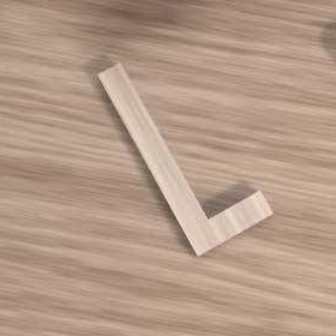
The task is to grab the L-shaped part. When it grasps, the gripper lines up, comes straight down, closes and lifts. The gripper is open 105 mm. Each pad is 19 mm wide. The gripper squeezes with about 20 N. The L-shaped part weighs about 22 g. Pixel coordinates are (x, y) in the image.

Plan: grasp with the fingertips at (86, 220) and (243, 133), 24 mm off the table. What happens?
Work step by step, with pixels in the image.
Way in: clear.
Between the pads: nothing. They close 9 mm short of it.
Answer: The fingers miss it, and close on air.
